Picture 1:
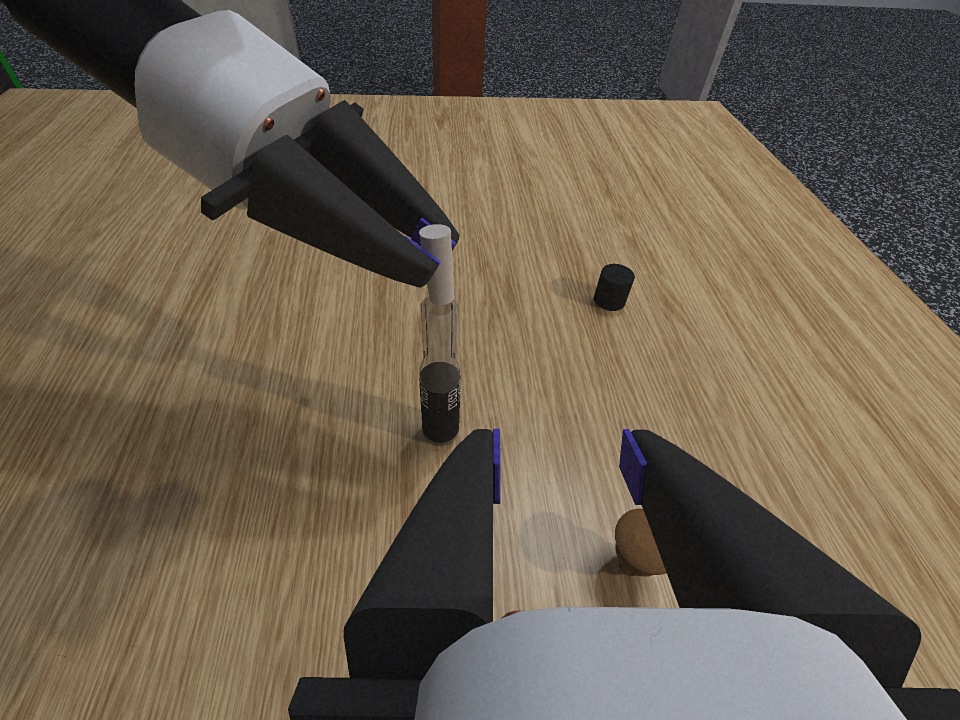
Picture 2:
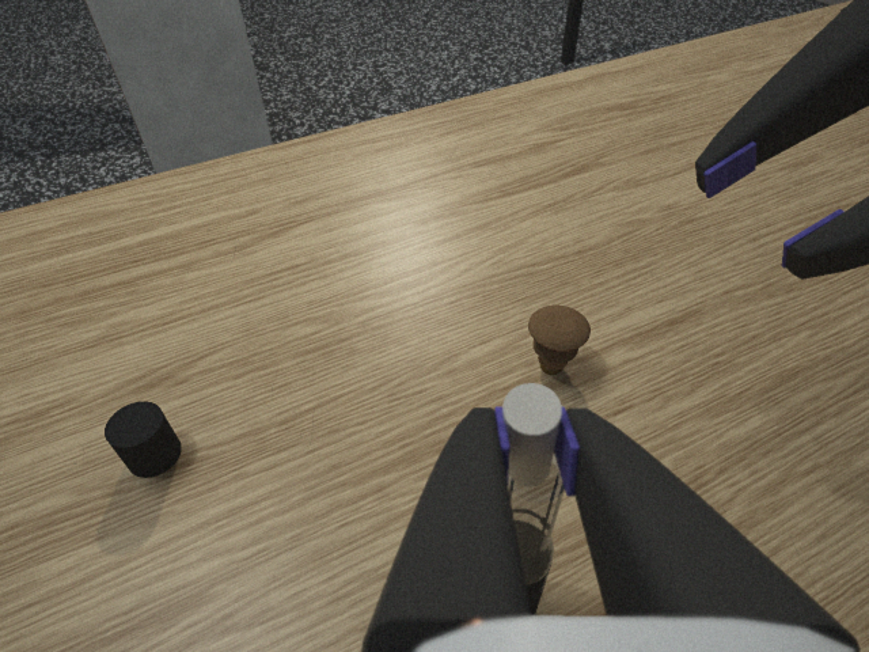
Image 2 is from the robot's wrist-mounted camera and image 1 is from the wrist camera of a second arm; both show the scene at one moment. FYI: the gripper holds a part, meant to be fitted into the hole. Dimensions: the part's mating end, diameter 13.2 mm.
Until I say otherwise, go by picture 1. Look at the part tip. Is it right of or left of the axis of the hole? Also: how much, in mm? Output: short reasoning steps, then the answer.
Lower end at [441, 297], hole at [439, 306]
Gap along the axis ≈ 3.7 mm
Pushed straight in, it lands at [441, 303]
Its miss has a component of 2.9 px right
Scale that way ≈ 2.04 px/mm
Offset = 2.9 / 2.04 = 1.4 mm
Answer: 1.4 mm right

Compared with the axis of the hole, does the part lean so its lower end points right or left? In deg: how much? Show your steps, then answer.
Lower end at [441, 297]
30 mm back along its center line: [436, 241]
If it were straight, that would be at [441, 246]
The difference has a component of 5.4 px left
At about 2.26 px/mm, that's 5.4 / 2.26 = 2.4 mm
Its upper end leans asin(2.4 / 30) = 5° that way, so its lower end points right
Answer: 5° right

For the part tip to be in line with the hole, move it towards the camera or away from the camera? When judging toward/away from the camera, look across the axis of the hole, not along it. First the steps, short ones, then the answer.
Picture 1: lower end at [441, 297], hole at [439, 306]
Picture 2: lower end at [528, 466], hole at [535, 474]
Let g be the gap along the axis, d the offset away from picture 1's camera, and s the offset to the right in picture 1
s ≈ 1.4 mm
In picture 1 it looks 4.0 mm out along the axis: 0.74 g + 0.67 d = 4.0
In picture 2 it looks 1.6 mm out along the axis: 0.51 g - 0.58 d + 0.63 s = 1.6
Solving: g = 3.6 mm, d = 2.0 mm
Answer: Towards

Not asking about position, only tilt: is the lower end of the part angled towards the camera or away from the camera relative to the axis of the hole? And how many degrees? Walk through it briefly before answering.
If it were straight, the part would be seen about 49° from end-on
It's seen about 57° from end-on
Its upper end leans 57 - 49 = 8° away from the camera, so its lower end points towards the camera
Answer: 8° towards
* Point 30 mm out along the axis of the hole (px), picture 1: [438, 255]
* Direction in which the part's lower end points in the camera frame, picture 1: [0.04, 0.76, 0.65]
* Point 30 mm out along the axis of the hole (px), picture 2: [548, 413]
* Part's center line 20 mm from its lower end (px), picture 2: [530, 435]
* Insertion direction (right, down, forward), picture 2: [0.02, 0.69, 0.72]
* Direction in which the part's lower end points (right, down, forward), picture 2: [0.10, 0.59, 0.80]
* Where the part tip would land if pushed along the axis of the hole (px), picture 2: [527, 472]
